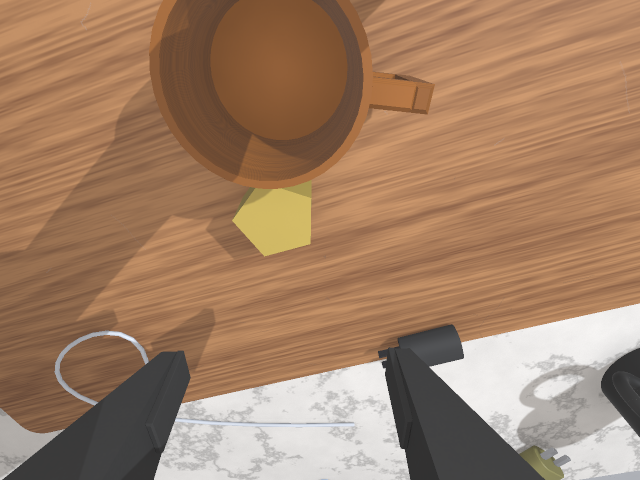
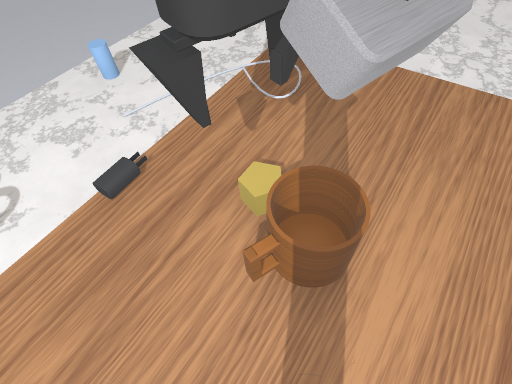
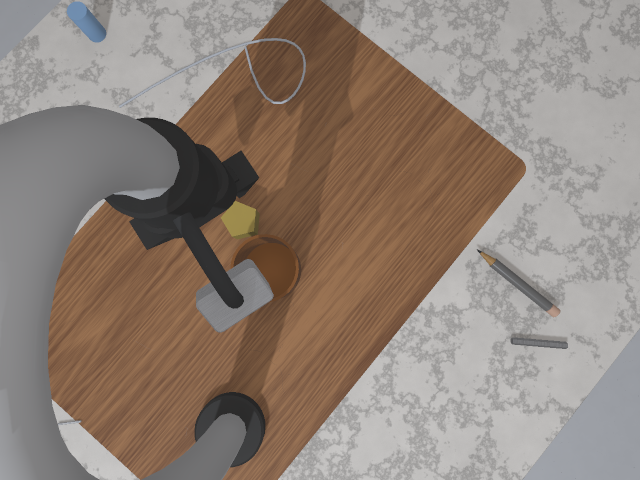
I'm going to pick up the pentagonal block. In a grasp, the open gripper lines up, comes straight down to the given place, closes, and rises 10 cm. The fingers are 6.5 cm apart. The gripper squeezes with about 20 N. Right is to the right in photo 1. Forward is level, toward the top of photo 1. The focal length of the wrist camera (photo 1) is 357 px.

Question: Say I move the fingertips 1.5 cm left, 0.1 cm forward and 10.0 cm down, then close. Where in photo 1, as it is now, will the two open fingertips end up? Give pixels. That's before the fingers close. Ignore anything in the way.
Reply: (214, 224) and (328, 223)

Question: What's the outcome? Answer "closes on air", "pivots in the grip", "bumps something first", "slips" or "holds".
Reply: closes on air

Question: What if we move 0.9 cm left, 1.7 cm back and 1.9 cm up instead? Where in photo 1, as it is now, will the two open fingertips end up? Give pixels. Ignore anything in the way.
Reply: (149, 450) and (363, 447)
